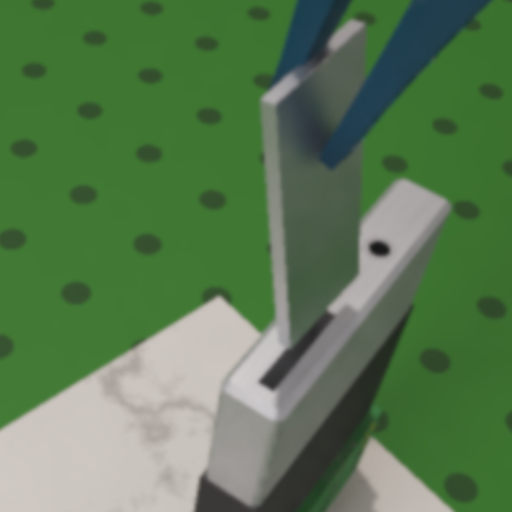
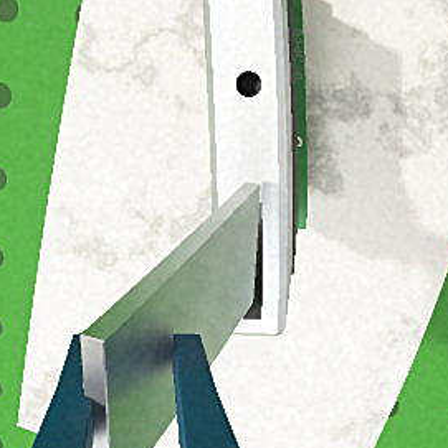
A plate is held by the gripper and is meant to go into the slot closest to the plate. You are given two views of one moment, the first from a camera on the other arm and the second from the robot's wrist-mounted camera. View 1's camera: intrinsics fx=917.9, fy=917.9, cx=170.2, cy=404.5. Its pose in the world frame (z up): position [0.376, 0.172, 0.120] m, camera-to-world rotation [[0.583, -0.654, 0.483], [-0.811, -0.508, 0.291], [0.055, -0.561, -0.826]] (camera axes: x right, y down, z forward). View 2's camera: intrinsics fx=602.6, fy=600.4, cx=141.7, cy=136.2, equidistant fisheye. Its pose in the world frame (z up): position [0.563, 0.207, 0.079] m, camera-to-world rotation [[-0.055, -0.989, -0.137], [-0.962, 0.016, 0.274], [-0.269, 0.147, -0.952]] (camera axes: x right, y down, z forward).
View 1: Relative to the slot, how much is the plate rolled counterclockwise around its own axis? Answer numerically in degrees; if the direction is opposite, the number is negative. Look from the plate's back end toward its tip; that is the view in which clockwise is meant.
-4
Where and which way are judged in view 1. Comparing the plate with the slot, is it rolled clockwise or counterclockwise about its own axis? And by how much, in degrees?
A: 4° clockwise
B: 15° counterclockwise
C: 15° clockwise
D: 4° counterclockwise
A
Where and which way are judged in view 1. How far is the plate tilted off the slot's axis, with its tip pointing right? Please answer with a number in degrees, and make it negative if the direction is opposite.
12
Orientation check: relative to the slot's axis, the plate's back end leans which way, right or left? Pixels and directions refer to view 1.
left
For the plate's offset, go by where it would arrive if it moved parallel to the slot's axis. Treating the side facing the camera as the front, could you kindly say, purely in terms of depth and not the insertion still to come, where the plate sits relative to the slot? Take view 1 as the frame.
Behind it
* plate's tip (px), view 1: [319, 309]
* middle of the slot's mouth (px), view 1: [297, 347]
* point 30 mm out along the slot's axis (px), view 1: [320, 264]
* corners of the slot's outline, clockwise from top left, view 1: [320, 306], [336, 315], [273, 392], [256, 382]
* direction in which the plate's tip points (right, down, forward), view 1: [0.14, 0.60, 0.78]
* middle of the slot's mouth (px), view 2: [252, 263]
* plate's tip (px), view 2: [249, 244]
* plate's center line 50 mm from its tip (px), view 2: [154, 362]
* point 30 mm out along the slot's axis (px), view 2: [237, 316]
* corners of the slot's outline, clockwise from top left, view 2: [242, 202], [262, 202], [262, 320], [243, 319]
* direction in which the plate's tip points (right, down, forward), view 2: [0.44, -0.21, 0.87]
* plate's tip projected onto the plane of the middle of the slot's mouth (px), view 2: [253, 233]
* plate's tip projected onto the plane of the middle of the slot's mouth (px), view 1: [313, 329]
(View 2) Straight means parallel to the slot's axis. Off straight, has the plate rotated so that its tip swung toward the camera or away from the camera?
Toward the camera
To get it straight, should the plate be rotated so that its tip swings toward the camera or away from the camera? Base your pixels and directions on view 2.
Away from the camera
